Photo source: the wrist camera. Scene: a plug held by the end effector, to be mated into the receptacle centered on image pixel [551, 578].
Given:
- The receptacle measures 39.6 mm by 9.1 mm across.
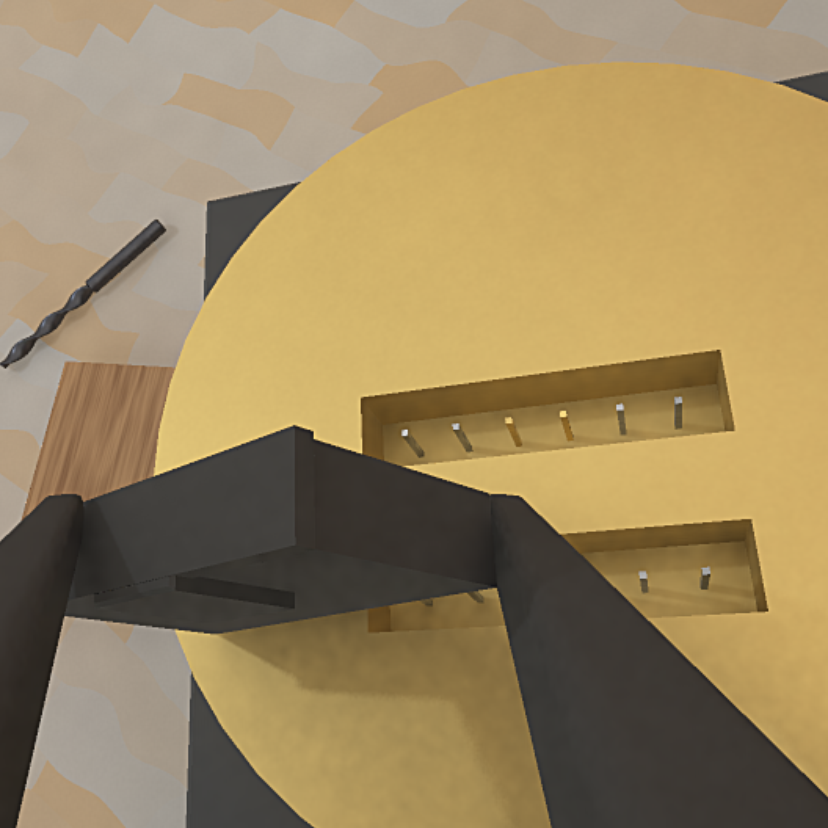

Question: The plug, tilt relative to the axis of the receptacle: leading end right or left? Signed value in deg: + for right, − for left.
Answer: 27

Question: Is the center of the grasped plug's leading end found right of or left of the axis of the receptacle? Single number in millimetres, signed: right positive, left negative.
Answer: -20.3

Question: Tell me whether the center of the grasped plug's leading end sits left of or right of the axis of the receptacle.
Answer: Left

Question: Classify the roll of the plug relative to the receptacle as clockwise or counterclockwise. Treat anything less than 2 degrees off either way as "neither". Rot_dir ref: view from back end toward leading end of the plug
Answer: neither
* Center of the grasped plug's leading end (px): (338, 572)
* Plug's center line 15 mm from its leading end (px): (226, 550)
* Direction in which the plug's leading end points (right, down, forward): [0.73, 0.25, 0.63]
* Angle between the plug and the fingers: 66 degrees

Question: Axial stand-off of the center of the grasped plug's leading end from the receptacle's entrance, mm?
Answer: Unclear when looking along the axis: probably 4 to 16 mm. A look from the side would settle it.
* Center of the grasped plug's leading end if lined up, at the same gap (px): (541, 561)
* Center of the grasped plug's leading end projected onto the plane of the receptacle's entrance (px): (362, 587)
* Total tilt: 27 degrees
